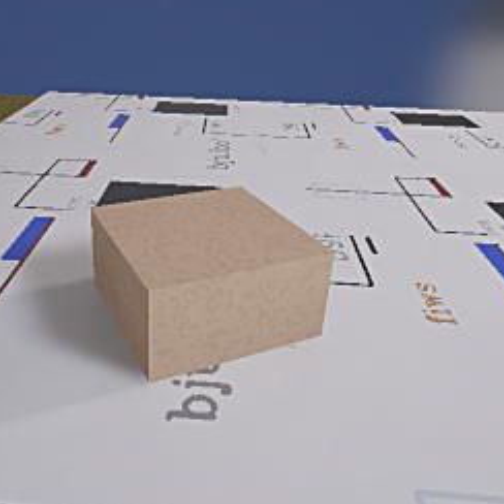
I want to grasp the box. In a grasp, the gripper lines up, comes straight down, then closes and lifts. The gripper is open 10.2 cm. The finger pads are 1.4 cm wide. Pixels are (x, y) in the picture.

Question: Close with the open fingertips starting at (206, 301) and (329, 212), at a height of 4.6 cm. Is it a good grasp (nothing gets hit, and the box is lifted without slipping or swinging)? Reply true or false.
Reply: false
